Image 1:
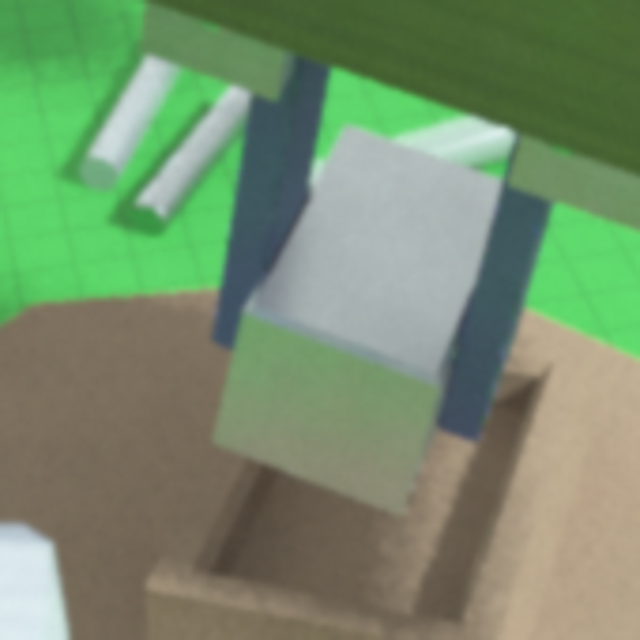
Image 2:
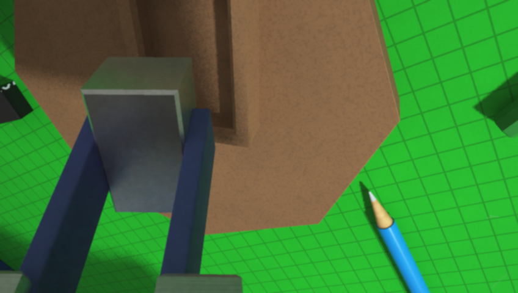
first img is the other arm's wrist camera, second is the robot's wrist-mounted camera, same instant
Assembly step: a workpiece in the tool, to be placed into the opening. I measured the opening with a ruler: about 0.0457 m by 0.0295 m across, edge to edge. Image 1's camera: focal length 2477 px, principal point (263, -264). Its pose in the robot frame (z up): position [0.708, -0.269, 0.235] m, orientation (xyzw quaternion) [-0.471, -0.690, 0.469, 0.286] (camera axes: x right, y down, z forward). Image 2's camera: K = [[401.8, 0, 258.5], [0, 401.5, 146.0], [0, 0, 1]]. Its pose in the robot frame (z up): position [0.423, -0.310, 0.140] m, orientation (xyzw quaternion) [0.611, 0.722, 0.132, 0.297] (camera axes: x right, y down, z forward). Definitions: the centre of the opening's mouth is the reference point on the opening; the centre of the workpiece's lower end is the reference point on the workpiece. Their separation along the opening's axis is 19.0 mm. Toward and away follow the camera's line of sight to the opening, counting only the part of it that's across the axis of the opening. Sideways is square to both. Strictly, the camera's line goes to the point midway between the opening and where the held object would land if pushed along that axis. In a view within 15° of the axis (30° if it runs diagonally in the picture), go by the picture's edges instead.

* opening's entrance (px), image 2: (185, 65)

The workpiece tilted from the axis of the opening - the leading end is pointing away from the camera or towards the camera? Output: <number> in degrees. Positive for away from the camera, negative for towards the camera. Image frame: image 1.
4
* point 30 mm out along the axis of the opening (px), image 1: (375, 258)
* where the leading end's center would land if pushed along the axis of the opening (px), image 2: (186, 89)
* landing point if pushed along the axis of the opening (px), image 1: (359, 506)
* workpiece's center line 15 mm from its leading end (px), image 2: (147, 146)
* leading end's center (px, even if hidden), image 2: (160, 117)
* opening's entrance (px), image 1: (382, 460)

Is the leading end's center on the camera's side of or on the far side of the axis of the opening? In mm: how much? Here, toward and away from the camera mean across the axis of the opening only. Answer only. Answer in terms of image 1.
8.2 mm to the camera's side

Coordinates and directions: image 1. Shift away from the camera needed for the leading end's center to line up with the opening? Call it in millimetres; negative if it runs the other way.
8.2
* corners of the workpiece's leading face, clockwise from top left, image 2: (112, 58), (189, 59), (201, 167), (136, 166)
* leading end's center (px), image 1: (353, 377)
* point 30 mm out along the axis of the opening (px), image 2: (137, 110)

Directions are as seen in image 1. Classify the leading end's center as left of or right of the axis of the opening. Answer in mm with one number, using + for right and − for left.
-3.0

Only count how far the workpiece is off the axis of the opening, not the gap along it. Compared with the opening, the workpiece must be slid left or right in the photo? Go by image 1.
Right

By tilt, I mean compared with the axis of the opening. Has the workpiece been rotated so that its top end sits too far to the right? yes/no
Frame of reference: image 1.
yes

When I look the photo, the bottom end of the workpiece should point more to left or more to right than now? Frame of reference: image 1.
right
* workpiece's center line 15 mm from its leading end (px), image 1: (380, 279)

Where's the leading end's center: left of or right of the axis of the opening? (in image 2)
right
